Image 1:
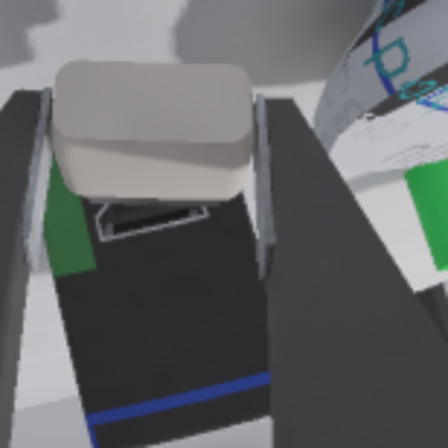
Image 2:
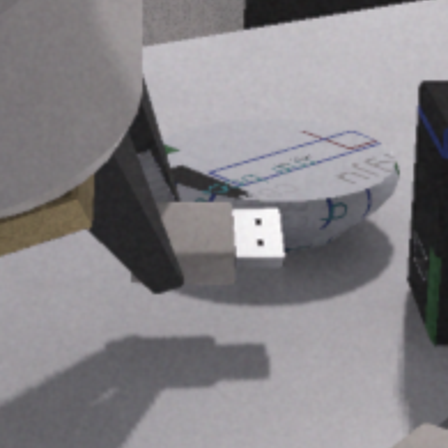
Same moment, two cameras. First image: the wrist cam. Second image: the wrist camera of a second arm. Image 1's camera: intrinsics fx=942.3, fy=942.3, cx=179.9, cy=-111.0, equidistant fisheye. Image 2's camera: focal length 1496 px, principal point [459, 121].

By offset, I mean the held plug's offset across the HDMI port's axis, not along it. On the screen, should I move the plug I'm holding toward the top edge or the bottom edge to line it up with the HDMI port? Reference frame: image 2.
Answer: bottom
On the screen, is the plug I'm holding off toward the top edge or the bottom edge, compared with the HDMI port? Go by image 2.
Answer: top
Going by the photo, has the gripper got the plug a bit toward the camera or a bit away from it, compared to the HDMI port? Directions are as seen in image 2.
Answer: A bit toward the camera, 1.4 mm.
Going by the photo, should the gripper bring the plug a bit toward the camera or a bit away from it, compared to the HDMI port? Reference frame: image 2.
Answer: A bit away from the camera, 1.4 mm.
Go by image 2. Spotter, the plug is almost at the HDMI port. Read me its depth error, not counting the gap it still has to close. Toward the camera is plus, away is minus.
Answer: +1.4 mm
